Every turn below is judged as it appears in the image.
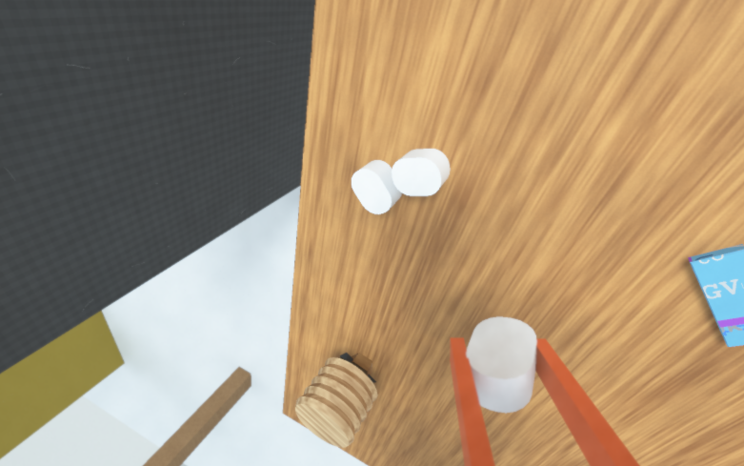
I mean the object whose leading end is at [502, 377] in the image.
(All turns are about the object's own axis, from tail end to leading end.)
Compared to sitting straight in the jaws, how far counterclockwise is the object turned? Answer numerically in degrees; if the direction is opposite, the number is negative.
-21
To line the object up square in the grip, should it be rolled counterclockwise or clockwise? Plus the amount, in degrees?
Counterclockwise, 21°
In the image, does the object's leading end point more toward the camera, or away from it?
Away
